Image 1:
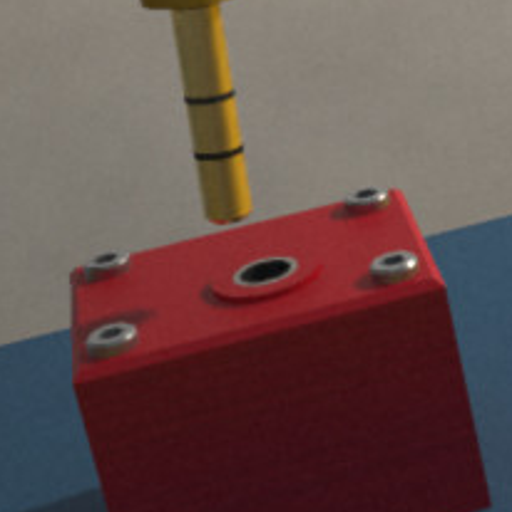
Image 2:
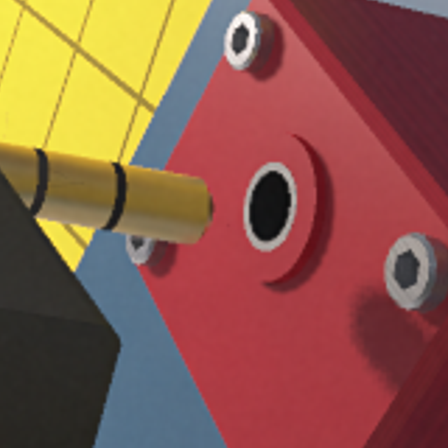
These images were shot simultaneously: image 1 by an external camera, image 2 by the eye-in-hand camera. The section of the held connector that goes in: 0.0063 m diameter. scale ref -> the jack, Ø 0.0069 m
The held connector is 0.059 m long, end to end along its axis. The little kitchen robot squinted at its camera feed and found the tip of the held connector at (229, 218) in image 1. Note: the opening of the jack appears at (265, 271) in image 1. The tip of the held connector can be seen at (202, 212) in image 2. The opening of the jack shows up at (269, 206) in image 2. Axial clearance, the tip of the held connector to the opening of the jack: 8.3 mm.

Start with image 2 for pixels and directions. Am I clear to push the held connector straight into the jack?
No. Swing the held connector's tail end 5.7 degrees toward the viewer, pivoting on its tip. Shift the held connector 1.9 mm toward the top of the picture and 2.2 mm away from the viewer. Then push it straight in.
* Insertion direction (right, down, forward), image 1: [0.15, 0.94, 0.32]
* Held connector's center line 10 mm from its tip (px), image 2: (102, 194)
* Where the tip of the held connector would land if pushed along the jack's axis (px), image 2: (279, 228)
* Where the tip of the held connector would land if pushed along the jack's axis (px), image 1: (243, 275)
